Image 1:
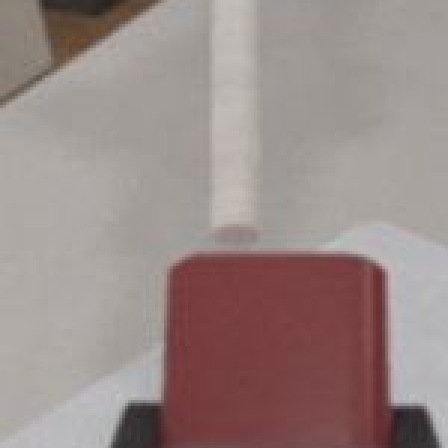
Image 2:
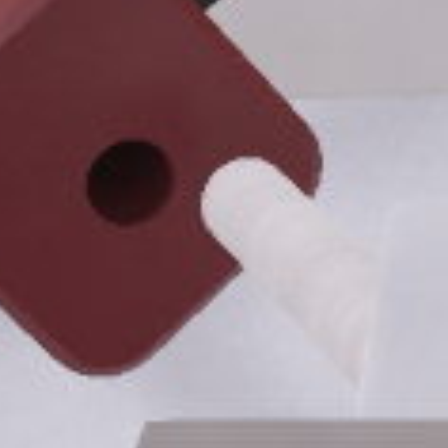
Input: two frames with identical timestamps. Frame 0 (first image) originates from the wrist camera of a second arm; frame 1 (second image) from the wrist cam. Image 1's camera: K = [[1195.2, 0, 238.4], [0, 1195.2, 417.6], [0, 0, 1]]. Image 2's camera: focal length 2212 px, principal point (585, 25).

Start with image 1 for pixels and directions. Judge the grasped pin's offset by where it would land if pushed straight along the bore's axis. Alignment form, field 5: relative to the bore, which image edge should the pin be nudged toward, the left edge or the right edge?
Right edge

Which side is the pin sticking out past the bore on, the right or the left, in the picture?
left

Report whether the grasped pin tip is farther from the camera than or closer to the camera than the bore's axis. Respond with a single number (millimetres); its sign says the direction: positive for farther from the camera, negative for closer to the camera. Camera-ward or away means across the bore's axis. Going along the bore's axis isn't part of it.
3

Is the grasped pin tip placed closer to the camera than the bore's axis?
No
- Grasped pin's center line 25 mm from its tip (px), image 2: (344, 299)
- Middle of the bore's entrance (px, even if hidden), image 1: (274, 305)
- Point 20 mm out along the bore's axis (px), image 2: (190, 259)
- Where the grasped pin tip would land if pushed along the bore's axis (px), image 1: (233, 313)
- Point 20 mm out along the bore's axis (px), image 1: (276, 182)
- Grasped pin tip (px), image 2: (245, 201)
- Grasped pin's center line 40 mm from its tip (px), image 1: (235, 10)
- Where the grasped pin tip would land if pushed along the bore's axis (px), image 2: (204, 157)

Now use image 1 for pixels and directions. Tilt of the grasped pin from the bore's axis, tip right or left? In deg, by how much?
Right, 1.2°
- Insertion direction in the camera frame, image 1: [-0.02, 0.94, -0.33]
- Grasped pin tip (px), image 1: (235, 236)
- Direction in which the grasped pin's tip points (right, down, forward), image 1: [0.00, 0.95, -0.32]
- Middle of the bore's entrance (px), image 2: (130, 182)

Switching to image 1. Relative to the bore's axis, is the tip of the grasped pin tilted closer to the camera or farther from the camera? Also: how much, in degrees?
Farther, 0.7°
